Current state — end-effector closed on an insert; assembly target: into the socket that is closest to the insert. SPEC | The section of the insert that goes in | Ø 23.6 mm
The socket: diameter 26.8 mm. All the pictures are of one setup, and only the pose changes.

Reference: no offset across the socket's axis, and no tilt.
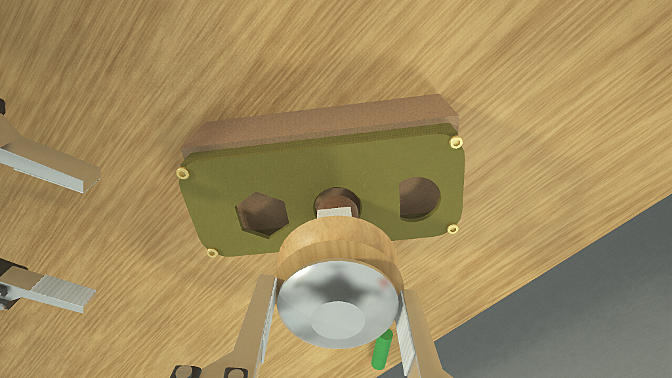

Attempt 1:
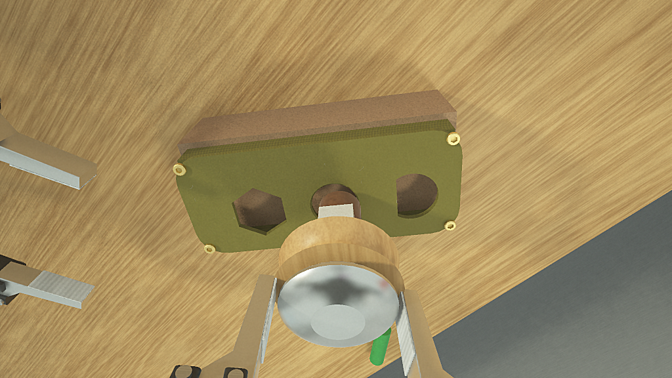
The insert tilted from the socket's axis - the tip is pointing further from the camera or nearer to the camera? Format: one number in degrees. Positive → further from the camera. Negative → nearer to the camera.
-3

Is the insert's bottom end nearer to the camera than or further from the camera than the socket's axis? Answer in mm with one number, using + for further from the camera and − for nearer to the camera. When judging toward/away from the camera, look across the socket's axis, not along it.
-1.6
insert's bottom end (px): [339, 207]

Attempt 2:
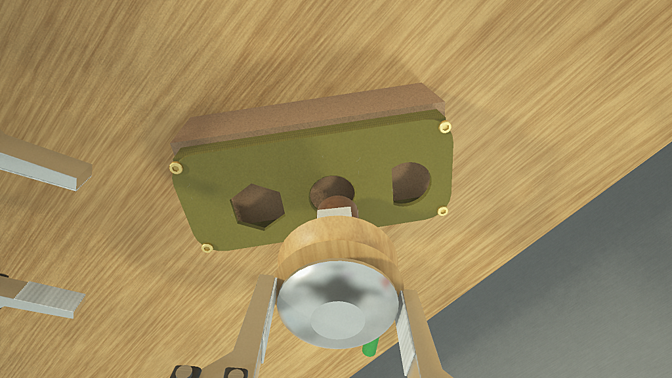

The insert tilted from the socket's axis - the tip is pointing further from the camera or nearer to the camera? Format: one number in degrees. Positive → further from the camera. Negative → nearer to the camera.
1

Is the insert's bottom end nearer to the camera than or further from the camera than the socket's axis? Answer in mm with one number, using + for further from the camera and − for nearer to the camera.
4.0
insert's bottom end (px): [337, 212]

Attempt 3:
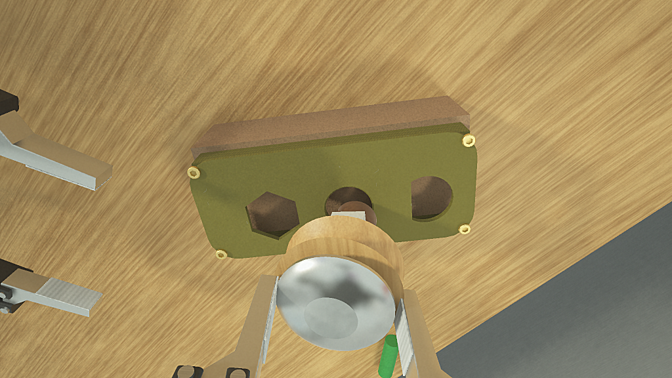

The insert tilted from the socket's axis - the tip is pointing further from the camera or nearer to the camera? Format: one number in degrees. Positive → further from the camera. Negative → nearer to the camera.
2

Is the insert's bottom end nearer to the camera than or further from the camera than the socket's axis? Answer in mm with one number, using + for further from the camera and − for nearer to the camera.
4.7
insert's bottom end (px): [356, 218]

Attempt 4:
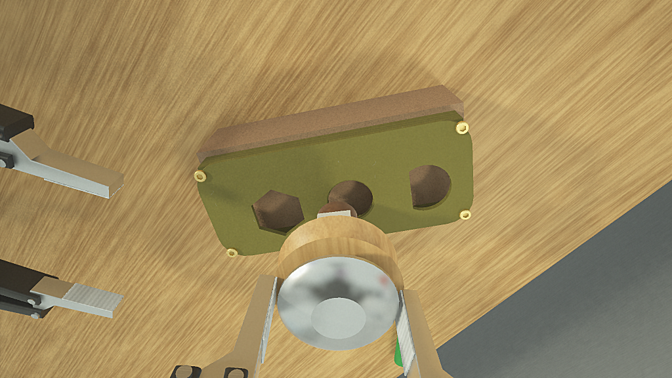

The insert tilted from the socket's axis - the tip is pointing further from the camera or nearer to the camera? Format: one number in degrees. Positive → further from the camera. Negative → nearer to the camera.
2

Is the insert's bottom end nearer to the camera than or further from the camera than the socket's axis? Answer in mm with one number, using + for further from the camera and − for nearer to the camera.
4.8
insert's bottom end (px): [337, 218]

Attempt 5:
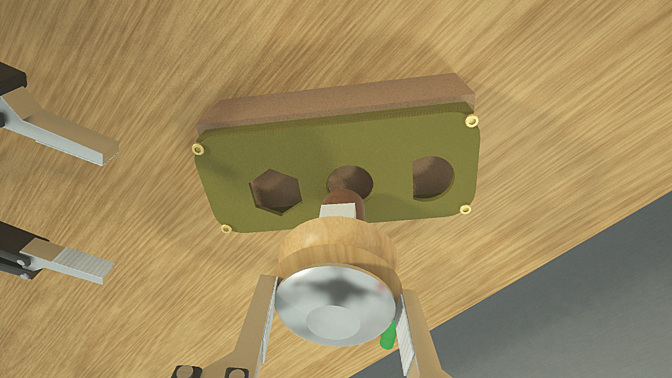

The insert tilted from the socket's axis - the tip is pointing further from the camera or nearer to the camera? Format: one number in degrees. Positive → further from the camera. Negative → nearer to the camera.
-2

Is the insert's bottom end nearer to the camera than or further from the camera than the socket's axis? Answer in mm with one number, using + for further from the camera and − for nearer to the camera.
5.0
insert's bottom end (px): [343, 205]

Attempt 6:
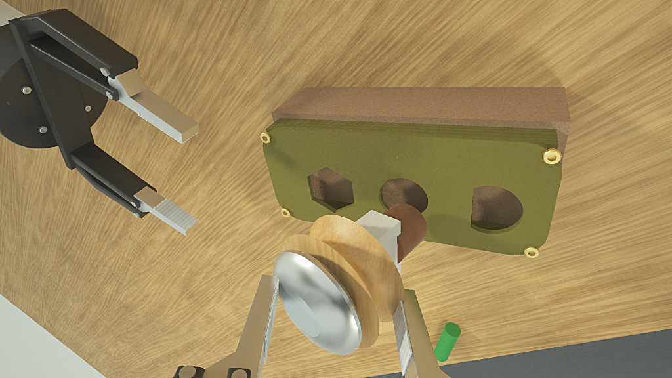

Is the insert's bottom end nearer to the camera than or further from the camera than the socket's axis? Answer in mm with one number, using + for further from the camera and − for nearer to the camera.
1.8
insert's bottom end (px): [408, 222]

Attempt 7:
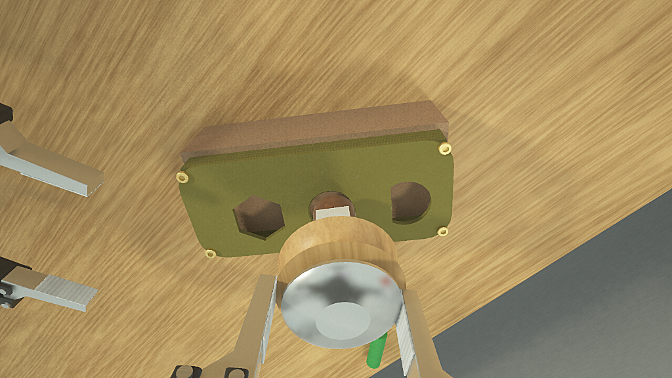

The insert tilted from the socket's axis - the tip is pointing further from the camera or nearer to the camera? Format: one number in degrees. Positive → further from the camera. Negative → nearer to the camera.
-1

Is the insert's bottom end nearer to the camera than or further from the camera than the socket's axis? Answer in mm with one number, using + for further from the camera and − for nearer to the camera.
-6.3
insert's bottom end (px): [334, 211]
